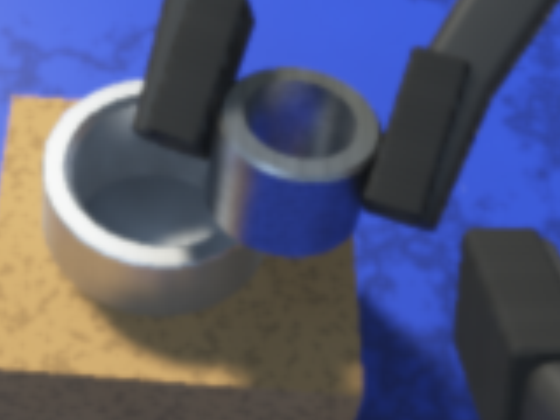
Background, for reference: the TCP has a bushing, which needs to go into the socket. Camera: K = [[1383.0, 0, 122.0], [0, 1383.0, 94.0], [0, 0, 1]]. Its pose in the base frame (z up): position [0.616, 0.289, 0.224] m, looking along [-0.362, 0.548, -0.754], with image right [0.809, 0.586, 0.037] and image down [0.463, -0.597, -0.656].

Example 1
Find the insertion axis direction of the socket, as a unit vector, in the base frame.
[0.00, 0.00, -1.00]

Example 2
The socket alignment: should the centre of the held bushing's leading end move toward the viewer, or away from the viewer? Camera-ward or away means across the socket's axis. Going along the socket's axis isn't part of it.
Away

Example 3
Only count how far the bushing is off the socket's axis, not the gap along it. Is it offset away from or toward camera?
Toward

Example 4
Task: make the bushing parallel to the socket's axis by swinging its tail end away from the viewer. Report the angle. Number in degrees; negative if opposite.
-7

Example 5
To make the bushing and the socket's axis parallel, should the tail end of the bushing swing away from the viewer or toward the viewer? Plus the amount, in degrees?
Toward, 7 degrees

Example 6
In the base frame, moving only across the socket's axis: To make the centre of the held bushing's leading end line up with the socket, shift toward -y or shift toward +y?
-y

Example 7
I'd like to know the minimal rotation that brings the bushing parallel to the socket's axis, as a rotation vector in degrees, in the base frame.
[7, 2, 0]

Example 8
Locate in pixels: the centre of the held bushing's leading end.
(282, 196)

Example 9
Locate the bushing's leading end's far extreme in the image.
(287, 143)

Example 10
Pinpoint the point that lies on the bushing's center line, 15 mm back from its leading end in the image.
(299, 124)

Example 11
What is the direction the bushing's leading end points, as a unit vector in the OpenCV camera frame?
[-0.08, 0.74, 0.67]

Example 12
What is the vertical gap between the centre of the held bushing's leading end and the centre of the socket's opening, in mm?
5 mm

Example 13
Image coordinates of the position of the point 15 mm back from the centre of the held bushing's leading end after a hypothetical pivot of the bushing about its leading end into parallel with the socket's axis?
(295, 133)

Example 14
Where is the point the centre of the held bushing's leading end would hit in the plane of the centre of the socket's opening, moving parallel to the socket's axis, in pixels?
(278, 218)

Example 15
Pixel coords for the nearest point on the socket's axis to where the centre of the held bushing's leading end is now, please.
(163, 145)
